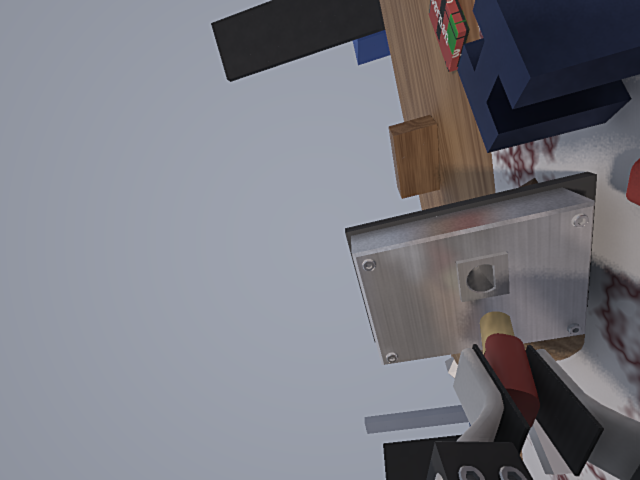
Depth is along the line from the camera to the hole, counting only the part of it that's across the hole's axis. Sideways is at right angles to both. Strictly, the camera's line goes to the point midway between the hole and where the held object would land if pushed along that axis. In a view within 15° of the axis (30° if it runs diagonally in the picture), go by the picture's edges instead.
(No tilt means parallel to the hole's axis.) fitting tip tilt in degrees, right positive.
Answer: 14

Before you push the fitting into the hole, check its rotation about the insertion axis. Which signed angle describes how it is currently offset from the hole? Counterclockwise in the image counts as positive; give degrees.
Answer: -14°

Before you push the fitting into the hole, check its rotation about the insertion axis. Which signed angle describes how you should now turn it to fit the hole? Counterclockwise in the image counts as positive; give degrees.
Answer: +14°

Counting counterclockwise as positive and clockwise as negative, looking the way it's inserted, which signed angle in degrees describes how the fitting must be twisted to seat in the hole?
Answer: 14°

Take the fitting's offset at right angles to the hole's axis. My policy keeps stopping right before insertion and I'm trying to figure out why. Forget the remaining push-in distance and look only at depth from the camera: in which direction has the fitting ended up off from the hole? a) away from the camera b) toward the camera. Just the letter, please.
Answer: a

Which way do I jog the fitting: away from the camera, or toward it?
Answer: toward

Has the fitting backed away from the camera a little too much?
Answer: Yes
